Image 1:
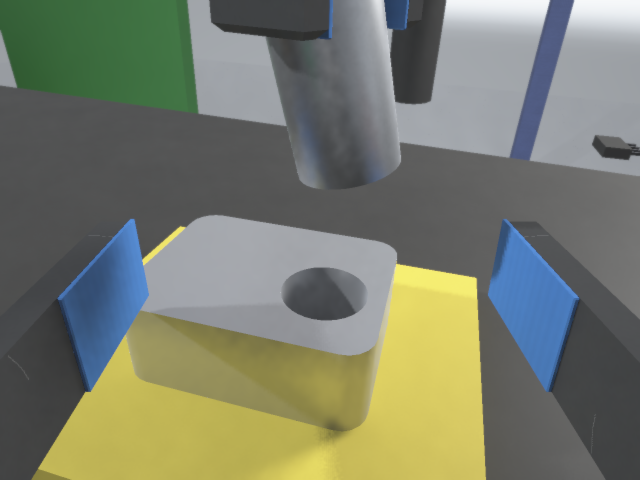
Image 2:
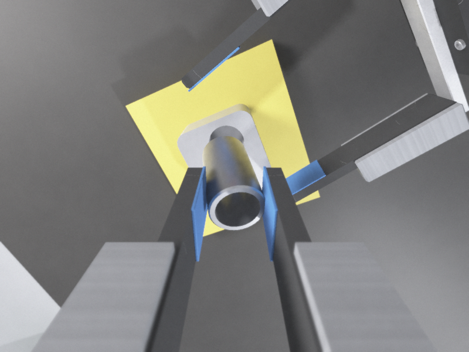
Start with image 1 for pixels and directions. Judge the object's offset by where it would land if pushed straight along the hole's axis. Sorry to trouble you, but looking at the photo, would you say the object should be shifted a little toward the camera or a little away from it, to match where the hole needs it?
away

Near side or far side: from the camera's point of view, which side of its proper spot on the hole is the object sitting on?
Near side

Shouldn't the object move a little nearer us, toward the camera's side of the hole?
No

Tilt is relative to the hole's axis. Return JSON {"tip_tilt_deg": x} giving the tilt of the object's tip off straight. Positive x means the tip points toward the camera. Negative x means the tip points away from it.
{"tip_tilt_deg": -2}

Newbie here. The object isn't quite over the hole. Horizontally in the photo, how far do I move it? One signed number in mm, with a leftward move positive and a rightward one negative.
+4.5 mm

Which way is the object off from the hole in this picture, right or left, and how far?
Right, 4.5 mm

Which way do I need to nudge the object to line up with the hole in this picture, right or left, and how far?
Left, 4.5 mm

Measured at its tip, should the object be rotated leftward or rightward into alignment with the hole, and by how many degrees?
Leftward, 13°
